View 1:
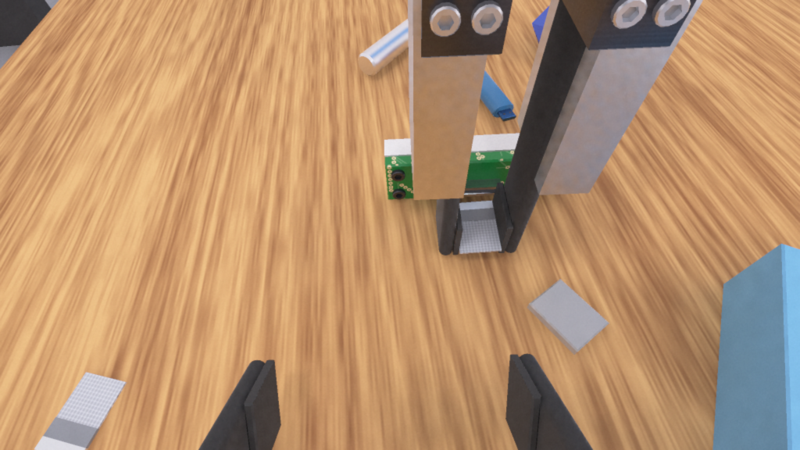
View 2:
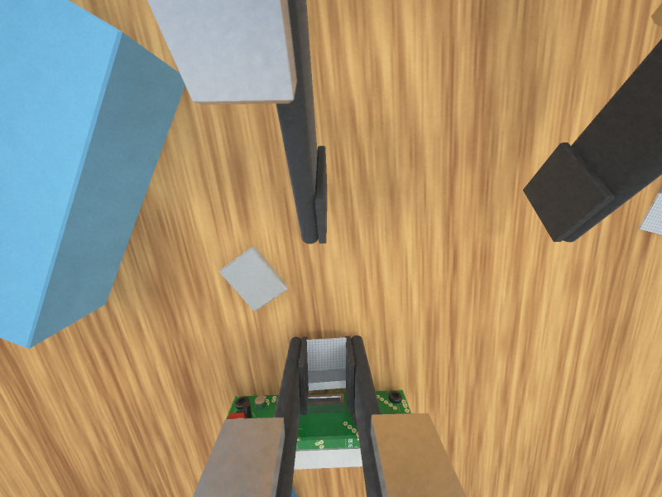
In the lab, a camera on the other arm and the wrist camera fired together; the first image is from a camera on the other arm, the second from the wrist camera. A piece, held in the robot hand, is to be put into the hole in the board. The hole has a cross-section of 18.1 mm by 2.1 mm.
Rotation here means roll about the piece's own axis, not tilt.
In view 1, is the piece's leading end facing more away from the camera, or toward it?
away
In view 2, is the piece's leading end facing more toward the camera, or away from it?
away
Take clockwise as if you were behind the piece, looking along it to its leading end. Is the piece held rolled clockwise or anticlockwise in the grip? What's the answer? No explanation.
anticlockwise
